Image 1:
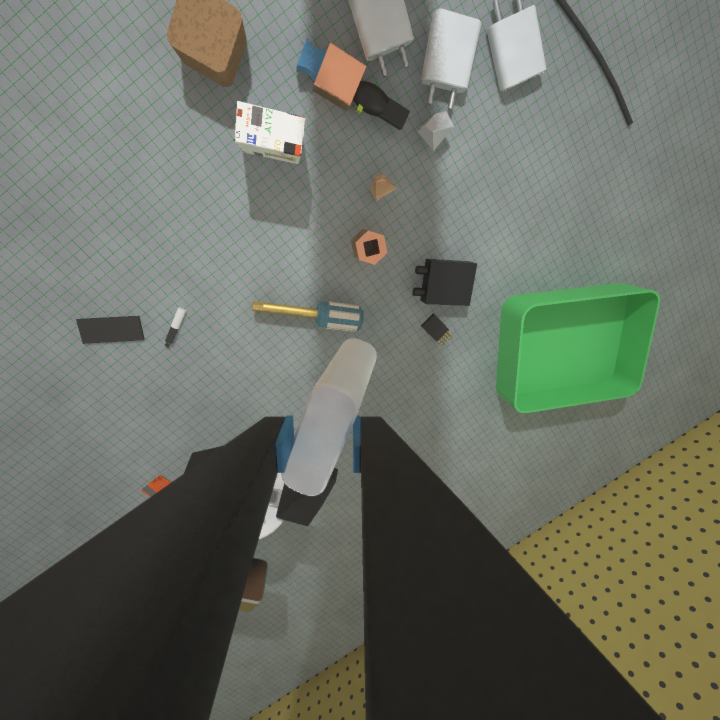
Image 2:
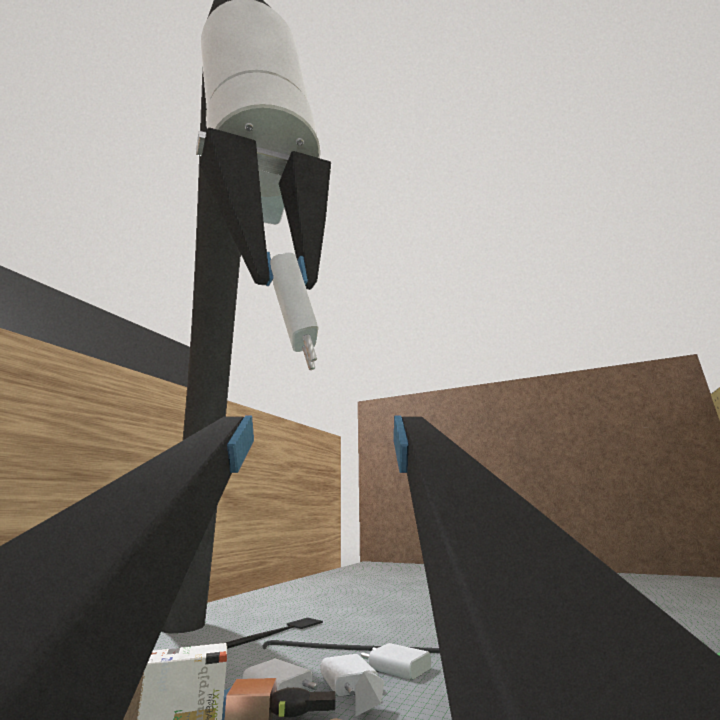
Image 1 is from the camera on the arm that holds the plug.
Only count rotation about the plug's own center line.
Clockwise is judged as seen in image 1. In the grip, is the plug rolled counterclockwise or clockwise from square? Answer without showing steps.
Clockwise
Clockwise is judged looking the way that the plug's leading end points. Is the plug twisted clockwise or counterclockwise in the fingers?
Clockwise
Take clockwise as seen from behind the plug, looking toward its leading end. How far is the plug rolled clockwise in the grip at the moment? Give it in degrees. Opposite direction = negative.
21
